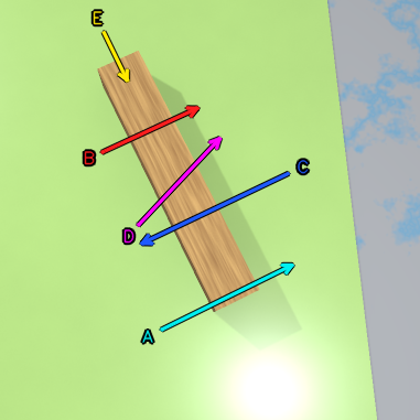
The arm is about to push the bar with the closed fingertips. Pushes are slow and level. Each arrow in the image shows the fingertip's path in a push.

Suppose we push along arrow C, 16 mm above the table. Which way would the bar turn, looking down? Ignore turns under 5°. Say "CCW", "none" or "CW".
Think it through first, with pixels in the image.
The push goes from (288, 173) to (142, 243).
In the image, it goes mostly left.
The center of mass is at (175, 181).
The push's line passes below the center of mass.
Pushing left, below the center of mass, turns it clockwise.
Answer: CW
